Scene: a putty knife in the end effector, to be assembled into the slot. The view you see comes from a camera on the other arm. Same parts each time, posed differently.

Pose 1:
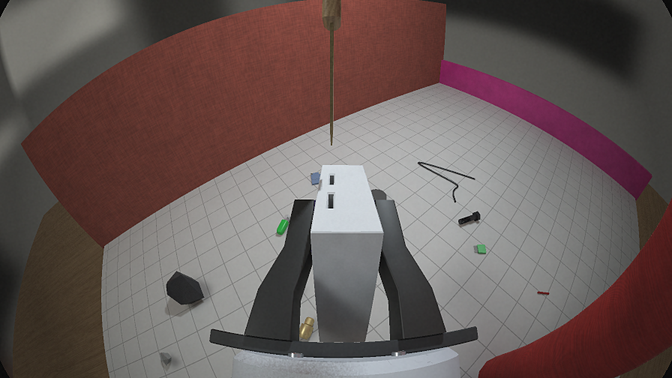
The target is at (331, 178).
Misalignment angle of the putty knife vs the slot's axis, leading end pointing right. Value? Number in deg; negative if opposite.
0
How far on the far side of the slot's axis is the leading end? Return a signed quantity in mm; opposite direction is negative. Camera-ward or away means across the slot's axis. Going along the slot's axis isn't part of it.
0.0
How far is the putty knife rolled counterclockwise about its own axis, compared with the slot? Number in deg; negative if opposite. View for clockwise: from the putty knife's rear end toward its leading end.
0
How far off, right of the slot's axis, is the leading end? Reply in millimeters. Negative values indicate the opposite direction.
0.0
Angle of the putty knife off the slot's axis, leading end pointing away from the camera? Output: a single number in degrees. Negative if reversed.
0
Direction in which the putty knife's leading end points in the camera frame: [0.00, 0.91, 0.41]

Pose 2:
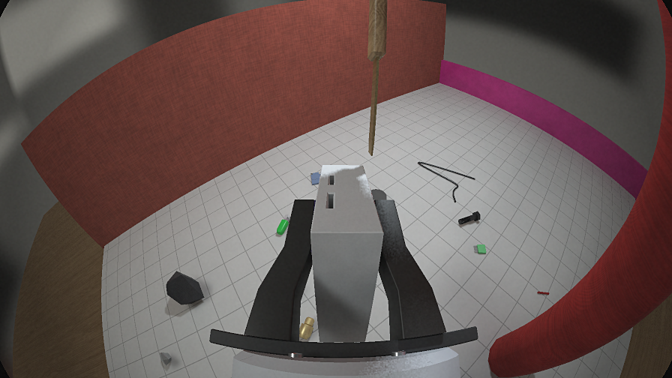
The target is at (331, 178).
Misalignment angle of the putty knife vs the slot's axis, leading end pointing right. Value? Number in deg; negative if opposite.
-2
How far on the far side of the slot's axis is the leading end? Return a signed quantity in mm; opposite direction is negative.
24.5
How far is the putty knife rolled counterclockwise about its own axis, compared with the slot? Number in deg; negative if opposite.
0
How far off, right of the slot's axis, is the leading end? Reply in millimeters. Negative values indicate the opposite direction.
22.2
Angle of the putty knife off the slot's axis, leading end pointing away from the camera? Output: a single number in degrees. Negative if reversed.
-5
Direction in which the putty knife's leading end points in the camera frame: [-0.04, 0.94, 0.34]

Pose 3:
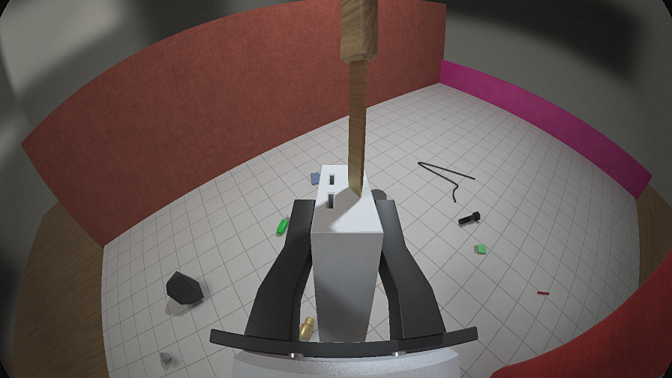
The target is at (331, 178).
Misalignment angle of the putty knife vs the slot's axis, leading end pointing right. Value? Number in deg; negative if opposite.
0
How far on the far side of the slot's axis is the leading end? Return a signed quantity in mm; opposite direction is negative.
-16.5
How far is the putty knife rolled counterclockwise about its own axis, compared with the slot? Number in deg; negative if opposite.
21
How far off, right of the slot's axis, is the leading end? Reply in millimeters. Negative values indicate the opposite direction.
11.8
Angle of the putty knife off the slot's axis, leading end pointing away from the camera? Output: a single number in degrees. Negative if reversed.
0
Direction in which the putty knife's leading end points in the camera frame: [0.00, 0.91, 0.41]

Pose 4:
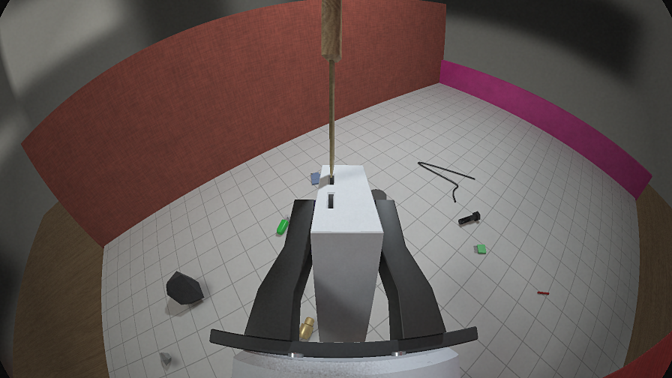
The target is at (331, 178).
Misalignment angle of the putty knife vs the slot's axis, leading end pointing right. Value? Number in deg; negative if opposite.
0
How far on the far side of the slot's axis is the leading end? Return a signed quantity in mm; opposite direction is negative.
2.5
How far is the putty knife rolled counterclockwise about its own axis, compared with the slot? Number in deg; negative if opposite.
-4
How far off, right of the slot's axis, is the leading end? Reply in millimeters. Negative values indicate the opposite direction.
0.2
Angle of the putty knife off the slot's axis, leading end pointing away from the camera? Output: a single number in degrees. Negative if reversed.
1
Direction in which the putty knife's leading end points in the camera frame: [0.00, 0.90, 0.43]

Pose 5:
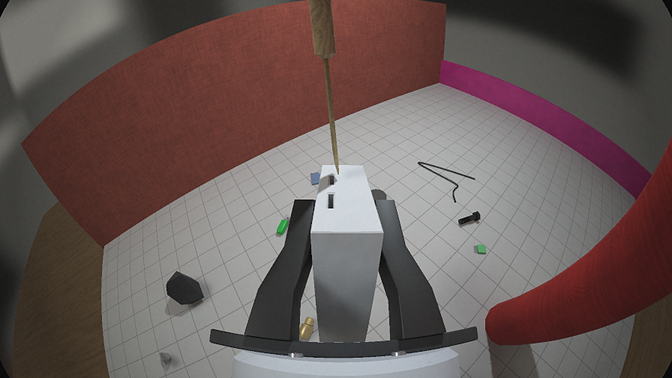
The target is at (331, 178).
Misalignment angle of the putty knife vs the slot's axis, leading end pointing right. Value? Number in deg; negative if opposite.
5
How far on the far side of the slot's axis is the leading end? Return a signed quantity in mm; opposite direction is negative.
4.4
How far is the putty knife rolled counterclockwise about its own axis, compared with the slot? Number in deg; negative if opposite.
7
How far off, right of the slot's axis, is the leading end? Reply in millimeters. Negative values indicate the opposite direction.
2.7
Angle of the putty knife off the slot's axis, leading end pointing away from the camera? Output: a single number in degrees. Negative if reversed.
11
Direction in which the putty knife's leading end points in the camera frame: [0.09, 0.81, 0.58]

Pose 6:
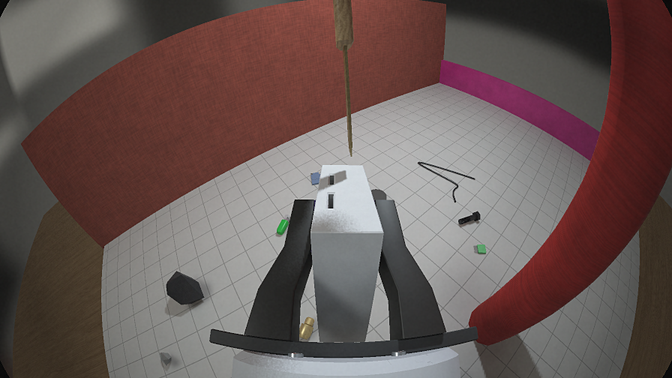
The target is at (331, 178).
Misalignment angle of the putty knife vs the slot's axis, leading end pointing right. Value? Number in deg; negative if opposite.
4
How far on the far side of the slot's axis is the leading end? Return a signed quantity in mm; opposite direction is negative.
11.2
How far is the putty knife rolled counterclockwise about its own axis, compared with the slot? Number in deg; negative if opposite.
1
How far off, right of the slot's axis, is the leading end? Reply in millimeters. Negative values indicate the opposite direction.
10.3
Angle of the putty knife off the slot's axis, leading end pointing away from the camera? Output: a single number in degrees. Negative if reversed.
-1
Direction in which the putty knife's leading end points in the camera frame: [0.06, 0.91, 0.40]

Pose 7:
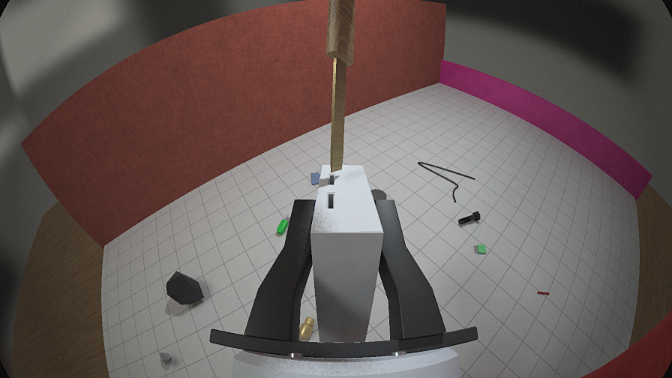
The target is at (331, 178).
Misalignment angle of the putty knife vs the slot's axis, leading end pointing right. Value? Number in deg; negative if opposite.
-2
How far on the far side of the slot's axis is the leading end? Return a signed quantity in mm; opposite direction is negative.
0.1
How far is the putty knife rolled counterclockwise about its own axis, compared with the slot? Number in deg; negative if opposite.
-24
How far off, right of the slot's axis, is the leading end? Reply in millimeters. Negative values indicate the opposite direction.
2.6
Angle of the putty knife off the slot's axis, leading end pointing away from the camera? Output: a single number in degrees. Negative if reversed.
-12
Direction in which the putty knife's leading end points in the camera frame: [-0.03, 0.98, 0.22]
